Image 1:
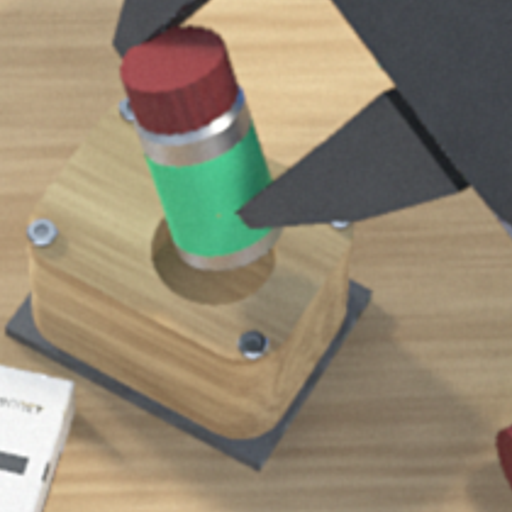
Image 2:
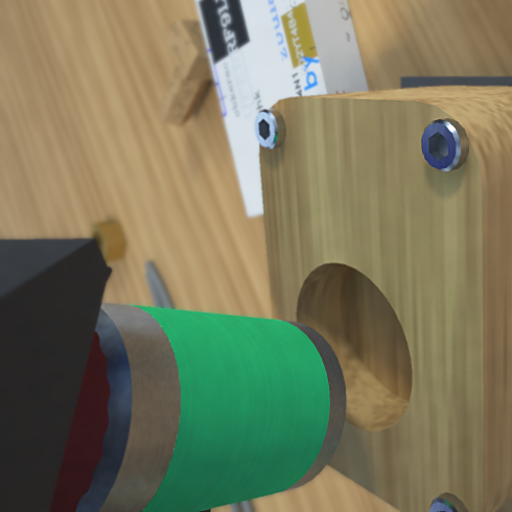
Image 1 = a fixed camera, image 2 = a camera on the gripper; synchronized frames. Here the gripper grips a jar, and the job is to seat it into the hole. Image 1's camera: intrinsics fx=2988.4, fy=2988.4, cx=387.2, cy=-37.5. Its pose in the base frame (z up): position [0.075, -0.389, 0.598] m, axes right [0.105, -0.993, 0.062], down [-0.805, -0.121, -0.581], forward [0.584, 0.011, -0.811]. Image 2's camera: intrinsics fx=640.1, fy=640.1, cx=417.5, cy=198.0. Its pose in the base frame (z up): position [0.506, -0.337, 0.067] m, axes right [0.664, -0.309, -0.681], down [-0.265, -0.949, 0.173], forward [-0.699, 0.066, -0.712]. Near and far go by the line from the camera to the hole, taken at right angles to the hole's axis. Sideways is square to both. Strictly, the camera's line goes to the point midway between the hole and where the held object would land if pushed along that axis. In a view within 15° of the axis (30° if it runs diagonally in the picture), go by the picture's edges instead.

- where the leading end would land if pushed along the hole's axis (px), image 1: (232, 265)
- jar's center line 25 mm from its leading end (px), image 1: (204, 153)
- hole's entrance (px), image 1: (214, 249)
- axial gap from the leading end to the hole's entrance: 11.5 mm
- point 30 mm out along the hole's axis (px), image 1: (216, 181)
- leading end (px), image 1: (233, 239)
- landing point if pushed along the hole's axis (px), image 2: (345, 375)
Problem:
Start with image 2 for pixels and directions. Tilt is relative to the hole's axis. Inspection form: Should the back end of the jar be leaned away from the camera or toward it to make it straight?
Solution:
The back end should be leaned 22° away from the camera.
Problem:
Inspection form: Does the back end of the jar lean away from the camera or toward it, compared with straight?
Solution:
The back end leans 22° toward the camera.
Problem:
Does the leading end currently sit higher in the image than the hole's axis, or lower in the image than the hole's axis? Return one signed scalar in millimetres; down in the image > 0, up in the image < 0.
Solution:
4.0
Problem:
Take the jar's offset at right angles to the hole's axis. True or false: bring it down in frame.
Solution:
False
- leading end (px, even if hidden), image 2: (289, 402)
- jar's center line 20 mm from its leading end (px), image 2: (187, 408)
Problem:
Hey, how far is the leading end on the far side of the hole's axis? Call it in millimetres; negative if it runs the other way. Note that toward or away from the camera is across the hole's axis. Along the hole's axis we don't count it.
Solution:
4.2
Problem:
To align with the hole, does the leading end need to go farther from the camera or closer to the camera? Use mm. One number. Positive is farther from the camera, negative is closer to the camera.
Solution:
-4.2
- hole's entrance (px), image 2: (349, 347)
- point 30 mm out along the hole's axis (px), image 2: (178, 423)
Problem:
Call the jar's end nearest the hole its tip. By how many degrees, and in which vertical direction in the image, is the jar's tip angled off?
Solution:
15° down
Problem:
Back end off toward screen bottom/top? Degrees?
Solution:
Toward screen top, 15°
